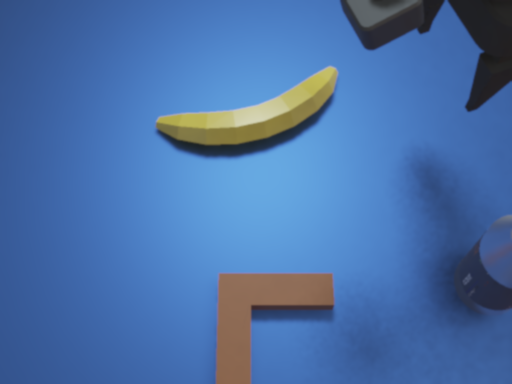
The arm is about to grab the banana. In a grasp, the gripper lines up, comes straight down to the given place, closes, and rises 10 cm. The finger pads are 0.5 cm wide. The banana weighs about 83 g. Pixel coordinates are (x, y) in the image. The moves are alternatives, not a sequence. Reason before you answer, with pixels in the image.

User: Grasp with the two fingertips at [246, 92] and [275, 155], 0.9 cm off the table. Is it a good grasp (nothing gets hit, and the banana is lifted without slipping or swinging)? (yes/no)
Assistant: Way in: clear.
The fingers overlap it by 1.9 cm from their tips.
Width at the pads: 3.1 cm
Once gripped, the pads press on it head-on.
Weight: about 83 g
Center of mass: [257, 114], 0.8 cm horizontally from the middle of where it's gripped
The pads can hold that.
Answer: yes

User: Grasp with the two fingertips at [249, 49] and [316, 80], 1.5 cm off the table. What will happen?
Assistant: Way in: a finger hits the banana at [316, 78].
Answer: A finger hits the banana on the way in.
